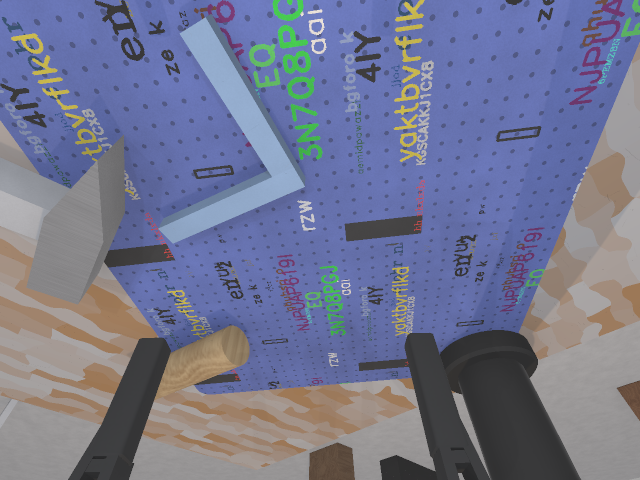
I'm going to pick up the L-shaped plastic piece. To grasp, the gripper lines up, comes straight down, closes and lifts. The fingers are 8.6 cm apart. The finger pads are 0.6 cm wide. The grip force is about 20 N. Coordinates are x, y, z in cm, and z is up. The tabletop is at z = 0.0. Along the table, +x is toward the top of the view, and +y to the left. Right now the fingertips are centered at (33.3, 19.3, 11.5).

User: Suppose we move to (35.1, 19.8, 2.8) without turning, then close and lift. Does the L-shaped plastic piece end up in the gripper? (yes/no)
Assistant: no

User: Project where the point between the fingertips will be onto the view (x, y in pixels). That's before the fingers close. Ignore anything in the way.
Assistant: (283, 178)

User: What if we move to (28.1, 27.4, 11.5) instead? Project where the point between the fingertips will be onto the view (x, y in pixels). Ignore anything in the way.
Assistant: (118, 411)

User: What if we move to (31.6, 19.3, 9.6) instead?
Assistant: (292, 328)

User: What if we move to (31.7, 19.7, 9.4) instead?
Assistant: (283, 321)

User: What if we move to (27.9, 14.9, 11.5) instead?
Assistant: (388, 407)

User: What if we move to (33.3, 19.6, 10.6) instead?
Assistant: (280, 321)

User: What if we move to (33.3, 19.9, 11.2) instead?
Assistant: (271, 334)
